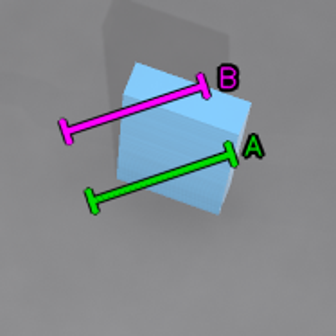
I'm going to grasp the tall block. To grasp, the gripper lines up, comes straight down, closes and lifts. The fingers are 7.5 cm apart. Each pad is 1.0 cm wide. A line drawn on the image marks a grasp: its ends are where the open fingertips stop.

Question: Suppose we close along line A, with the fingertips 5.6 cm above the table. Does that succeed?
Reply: No
